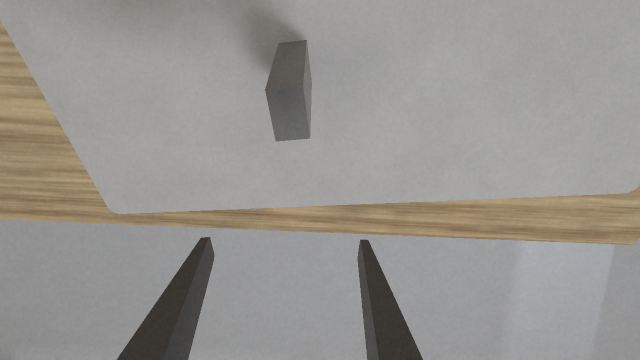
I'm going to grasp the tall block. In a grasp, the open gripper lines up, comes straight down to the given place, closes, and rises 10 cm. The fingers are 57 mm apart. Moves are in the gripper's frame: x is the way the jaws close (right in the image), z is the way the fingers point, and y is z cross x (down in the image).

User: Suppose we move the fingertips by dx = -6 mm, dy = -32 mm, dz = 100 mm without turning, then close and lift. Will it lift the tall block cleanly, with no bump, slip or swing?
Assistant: Yes

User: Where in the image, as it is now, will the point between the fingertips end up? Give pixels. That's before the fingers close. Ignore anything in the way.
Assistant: [286, 71]

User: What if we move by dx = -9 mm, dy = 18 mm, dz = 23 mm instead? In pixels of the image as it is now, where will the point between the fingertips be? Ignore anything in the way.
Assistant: [270, 235]

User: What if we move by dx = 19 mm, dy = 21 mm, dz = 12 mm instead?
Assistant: [331, 258]

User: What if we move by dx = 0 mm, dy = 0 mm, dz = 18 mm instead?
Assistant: [288, 215]

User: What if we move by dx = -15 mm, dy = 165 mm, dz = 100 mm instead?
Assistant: [283, 284]

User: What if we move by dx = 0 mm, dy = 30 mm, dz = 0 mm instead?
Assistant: [287, 292]

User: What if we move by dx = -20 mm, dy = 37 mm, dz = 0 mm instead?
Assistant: [244, 300]

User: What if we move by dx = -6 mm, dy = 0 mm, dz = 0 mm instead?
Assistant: [271, 246]

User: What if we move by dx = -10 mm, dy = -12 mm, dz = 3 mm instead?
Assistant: [258, 217]
